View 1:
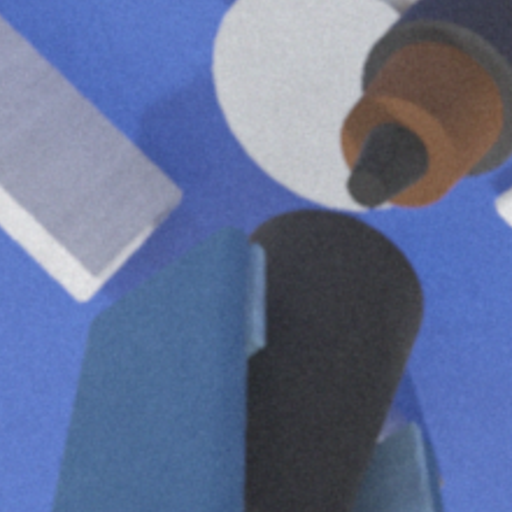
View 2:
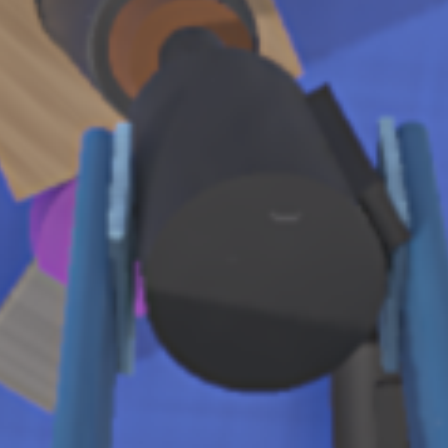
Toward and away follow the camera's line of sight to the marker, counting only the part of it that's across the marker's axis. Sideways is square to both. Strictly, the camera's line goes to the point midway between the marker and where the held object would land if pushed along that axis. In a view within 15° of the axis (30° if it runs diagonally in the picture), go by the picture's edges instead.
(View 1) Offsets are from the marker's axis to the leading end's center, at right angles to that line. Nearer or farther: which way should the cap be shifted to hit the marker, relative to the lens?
Farther
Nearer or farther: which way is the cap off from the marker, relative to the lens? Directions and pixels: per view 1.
Nearer
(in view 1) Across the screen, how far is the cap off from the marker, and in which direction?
4 mm to the right
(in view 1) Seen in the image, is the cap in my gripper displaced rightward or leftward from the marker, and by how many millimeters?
Rightward, 4 mm
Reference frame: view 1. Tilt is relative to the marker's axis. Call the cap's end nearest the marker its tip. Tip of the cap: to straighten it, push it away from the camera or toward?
Toward
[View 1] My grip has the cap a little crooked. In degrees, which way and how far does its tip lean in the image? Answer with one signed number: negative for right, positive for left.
8°
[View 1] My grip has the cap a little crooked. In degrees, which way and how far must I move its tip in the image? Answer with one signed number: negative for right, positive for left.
-8°
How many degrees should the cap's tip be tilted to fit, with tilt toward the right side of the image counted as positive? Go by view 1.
8°
